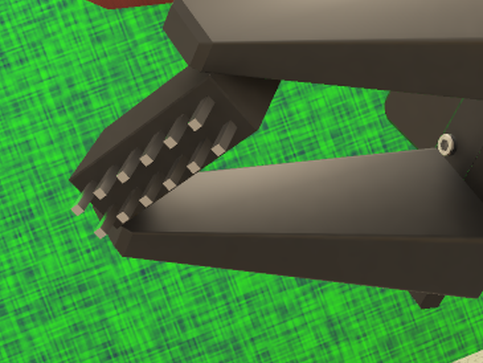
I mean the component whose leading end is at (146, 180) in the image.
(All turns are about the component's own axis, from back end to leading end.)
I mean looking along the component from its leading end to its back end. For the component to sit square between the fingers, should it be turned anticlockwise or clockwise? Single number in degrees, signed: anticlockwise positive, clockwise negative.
26
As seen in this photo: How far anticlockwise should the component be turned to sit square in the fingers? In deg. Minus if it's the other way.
26
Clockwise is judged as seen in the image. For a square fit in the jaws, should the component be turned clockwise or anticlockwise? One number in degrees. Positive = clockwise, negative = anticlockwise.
-26
